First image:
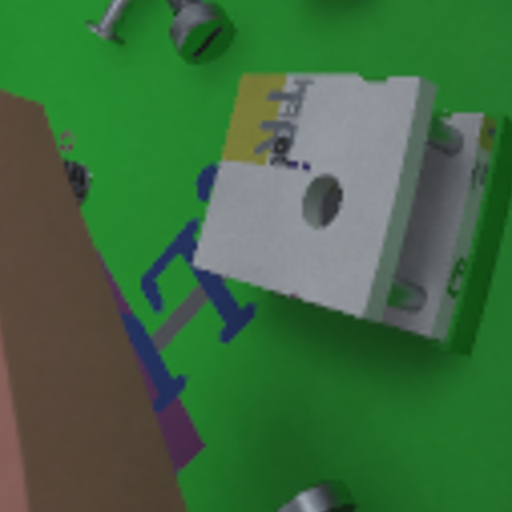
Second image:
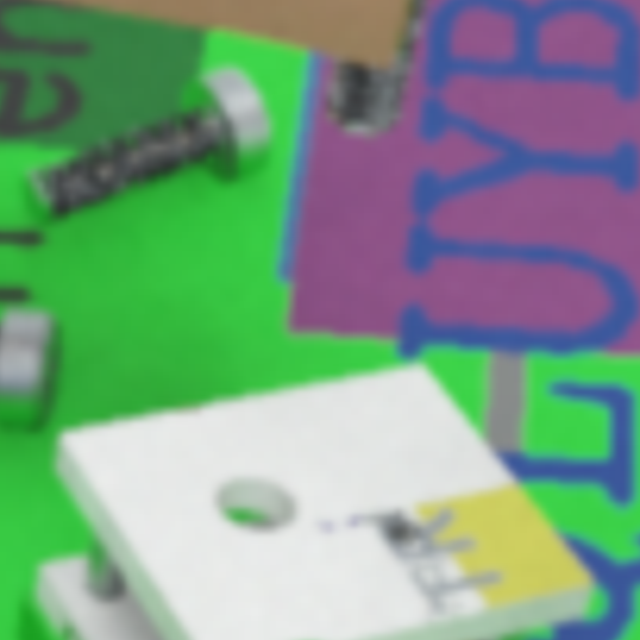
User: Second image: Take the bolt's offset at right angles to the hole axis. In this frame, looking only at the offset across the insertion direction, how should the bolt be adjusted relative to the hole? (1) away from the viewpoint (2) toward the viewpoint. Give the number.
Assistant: 2
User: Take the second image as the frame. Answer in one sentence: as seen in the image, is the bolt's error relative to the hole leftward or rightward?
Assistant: Its error is rightward.
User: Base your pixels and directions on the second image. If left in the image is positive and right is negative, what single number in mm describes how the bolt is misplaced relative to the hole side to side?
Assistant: -1.9 mm
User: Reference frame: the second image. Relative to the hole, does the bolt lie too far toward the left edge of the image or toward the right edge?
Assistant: It lies too far toward the right edge.
